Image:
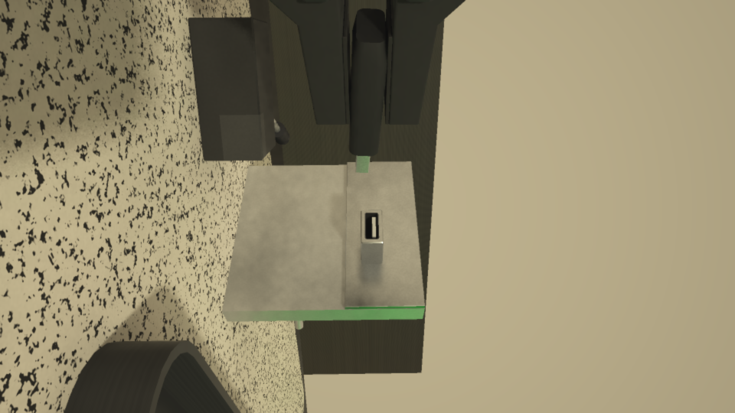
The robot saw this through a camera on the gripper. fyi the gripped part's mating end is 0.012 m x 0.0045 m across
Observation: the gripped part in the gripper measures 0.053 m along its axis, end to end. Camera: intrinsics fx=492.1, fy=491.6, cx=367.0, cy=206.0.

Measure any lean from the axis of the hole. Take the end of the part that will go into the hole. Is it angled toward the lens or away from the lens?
Away from the lens

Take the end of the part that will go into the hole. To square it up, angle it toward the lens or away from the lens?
Toward the lens

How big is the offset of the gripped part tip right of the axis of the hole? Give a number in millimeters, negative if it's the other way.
-3.5

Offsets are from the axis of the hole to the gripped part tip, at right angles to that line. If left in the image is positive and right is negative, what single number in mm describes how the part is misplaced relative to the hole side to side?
+3.5 mm

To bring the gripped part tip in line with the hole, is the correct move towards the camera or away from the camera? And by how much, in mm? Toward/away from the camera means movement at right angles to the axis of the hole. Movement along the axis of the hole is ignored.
3.2 mm towards
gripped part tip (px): x=362, y=159
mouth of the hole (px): x=371, y=225
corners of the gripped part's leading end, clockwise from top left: x=356, y=146, x=368, y=147, x=368, y=173, x=355, y=172
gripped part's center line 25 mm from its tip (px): x=365, y=105
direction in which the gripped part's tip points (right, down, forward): [-0.05, 0.59, 0.81]
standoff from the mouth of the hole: 34.7 mm
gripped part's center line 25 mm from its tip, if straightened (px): x=361, y=103
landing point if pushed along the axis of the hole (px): x=363, y=219
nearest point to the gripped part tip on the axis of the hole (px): x=372, y=166
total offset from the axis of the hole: 4.7 mm
